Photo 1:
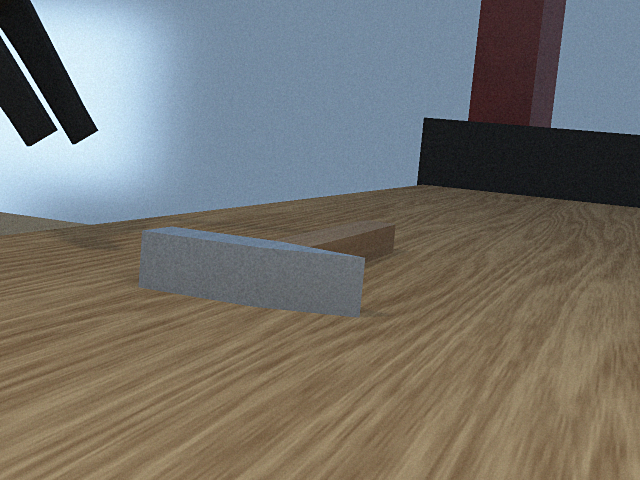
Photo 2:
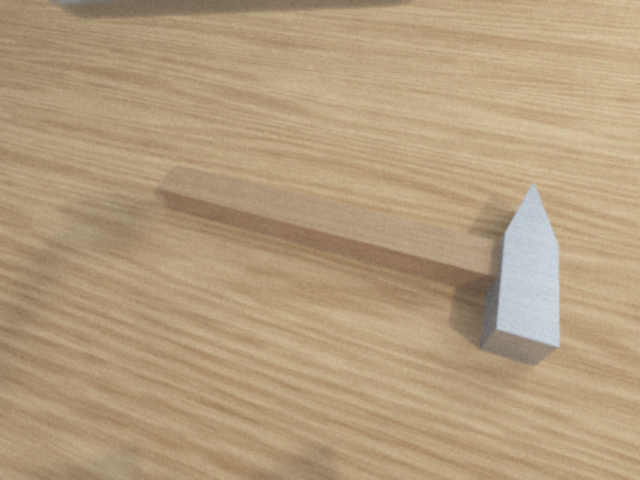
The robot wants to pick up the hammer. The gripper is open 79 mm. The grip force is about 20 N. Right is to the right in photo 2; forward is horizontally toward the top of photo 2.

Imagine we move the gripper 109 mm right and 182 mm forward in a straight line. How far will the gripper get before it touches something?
All the way
